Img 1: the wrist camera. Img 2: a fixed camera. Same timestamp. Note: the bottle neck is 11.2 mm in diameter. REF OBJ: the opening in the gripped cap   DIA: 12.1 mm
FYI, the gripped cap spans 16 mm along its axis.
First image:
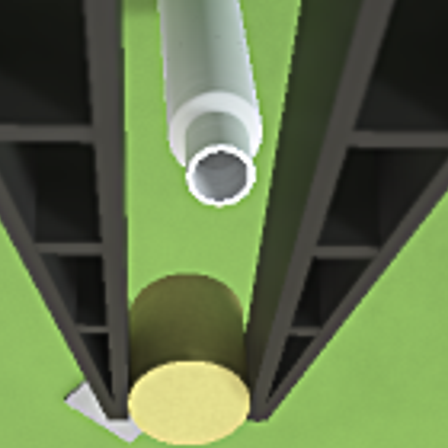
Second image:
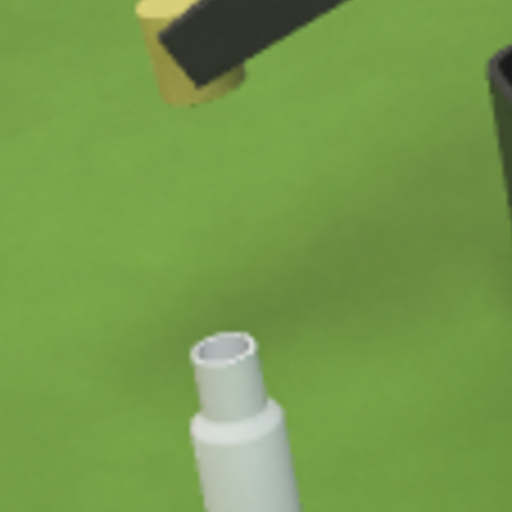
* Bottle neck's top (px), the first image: (220, 176)
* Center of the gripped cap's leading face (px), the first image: (186, 315)
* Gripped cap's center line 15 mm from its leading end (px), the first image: (189, 397)
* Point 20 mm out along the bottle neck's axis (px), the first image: (229, 246)
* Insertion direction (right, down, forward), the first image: [-0.06, -0.71, 0.71]
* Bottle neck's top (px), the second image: (223, 348)
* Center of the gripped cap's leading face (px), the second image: (204, 86)
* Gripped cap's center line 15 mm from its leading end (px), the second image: (181, 5)
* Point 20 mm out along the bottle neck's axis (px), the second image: (203, 241)
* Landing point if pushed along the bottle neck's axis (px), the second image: (247, 321)
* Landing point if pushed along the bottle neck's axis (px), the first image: (173, 147)
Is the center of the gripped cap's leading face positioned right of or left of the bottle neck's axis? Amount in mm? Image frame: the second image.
Right, 5 mm
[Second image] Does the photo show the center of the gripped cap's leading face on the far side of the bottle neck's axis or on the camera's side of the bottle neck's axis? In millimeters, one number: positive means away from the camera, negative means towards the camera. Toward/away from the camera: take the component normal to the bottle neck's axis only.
8
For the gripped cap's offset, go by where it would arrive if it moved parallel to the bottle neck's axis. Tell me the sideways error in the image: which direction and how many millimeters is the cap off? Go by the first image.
Left, 7 mm
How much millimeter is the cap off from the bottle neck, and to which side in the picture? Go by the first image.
7 mm to the left
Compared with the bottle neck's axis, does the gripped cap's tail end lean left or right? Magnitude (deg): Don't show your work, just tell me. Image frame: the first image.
Left, 2°
